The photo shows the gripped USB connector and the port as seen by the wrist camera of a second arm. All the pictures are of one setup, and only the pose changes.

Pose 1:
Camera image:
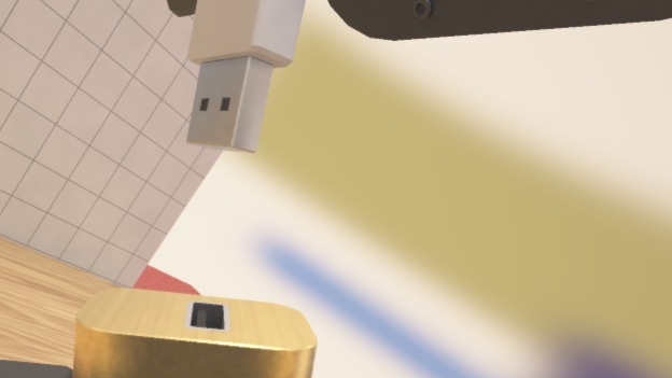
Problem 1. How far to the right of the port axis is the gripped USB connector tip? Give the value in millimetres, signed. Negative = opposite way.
-0.9

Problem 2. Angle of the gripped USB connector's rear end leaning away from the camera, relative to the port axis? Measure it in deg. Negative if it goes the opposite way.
3

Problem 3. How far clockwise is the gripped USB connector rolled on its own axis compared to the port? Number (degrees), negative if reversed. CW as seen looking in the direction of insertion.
-34

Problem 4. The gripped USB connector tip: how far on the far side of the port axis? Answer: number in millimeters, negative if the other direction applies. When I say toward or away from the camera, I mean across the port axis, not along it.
1.7
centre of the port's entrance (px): (207, 315)

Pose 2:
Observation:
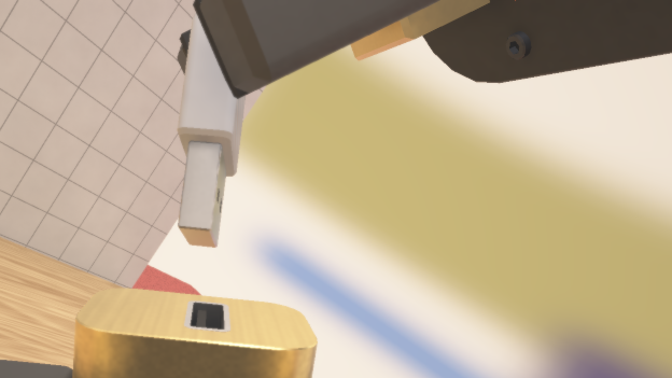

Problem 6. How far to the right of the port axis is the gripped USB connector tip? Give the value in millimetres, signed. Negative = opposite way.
-2.5

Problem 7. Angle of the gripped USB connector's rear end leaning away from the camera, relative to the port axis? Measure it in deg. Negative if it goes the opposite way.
20

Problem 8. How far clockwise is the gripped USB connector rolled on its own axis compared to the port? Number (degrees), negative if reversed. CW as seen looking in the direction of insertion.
7

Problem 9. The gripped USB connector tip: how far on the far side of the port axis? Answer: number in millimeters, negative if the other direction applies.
-3.7
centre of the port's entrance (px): (207, 315)

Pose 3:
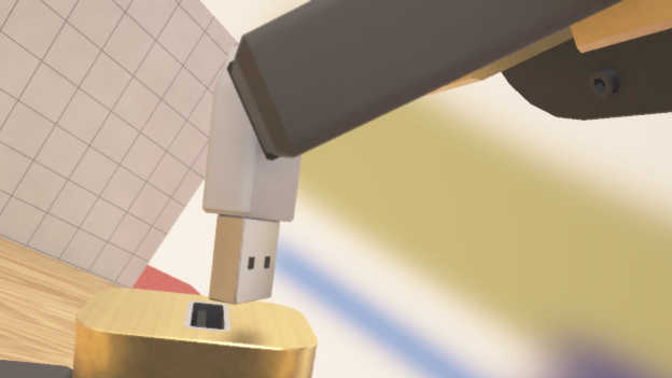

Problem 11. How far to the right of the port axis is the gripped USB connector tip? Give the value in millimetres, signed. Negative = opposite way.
4.7

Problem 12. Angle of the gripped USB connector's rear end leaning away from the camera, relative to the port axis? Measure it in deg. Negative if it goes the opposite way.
7

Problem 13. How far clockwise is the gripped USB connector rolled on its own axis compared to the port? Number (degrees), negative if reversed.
31

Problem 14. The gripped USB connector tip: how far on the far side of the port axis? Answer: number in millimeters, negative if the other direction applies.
-1.9
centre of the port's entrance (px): (207, 315)
